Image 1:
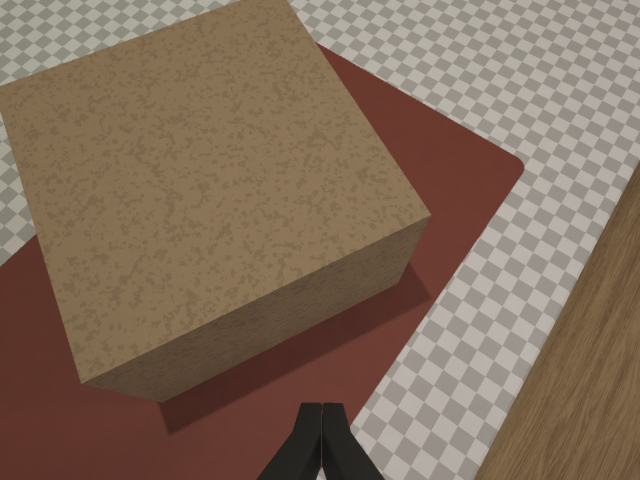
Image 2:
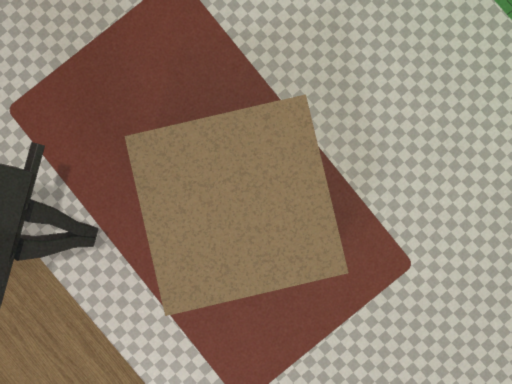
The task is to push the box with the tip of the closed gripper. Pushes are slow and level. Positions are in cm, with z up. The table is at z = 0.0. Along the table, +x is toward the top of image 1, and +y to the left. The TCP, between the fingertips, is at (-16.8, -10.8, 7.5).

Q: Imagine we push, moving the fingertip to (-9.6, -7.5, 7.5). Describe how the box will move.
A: It slides along with almost no turn.

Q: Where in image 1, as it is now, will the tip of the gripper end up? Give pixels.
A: (245, 244)

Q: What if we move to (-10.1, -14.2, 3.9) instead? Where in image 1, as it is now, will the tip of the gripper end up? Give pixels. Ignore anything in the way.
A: (389, 280)
